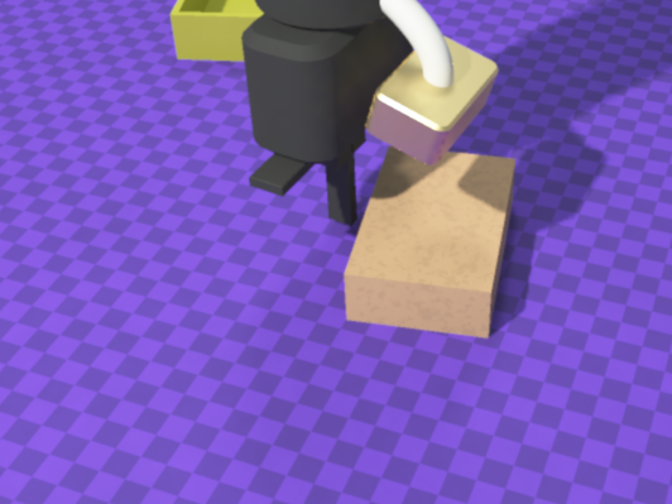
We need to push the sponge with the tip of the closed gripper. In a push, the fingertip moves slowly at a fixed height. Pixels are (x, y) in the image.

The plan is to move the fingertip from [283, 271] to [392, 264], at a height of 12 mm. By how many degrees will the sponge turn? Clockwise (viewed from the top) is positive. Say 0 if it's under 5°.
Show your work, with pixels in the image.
In the image, it goes mostly right.
The center of mass is at [435, 235].
The push's line passes below the center of mass.
Pushing right, below the center of mass, turns it counterclockwise.
Answer: -13
